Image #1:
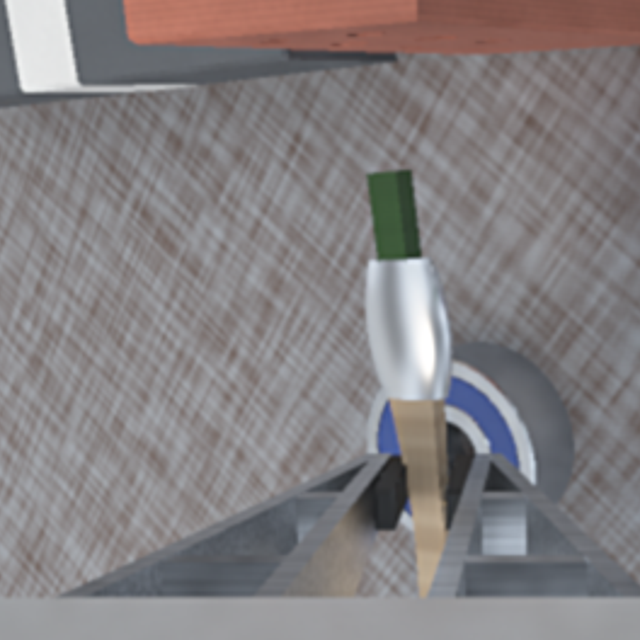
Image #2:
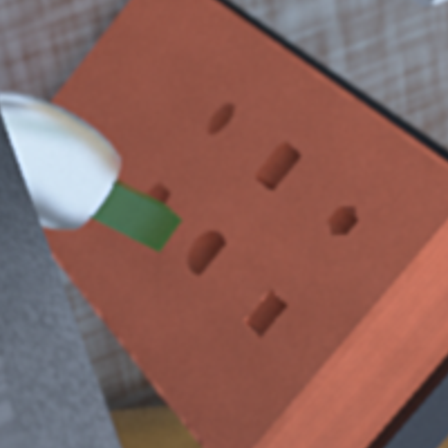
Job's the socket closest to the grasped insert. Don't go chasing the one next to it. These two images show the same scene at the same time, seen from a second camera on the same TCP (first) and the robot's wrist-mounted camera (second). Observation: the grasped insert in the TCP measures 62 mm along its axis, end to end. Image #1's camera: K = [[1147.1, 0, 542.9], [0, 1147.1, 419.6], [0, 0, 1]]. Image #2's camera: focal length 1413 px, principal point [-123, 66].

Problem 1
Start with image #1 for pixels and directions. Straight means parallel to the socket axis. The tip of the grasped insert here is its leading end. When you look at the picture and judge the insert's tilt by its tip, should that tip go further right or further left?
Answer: The tip should go further right.

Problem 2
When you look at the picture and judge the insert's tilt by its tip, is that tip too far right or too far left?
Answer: The tip is too far left.

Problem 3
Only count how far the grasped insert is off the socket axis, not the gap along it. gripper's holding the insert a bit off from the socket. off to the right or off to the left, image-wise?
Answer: to the right

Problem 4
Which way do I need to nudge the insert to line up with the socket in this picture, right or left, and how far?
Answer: Left, 1.4 mm

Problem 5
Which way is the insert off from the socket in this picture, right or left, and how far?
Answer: Right, 1.4 mm

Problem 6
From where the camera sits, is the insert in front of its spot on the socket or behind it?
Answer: behind

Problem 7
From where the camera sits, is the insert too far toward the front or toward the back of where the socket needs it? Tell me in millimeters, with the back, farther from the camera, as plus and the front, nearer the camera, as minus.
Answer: +3.3 mm

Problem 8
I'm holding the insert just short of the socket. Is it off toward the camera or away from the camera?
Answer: It's off away from the camera.

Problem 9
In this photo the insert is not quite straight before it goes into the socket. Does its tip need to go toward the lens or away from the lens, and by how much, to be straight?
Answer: Toward the lens, 3°
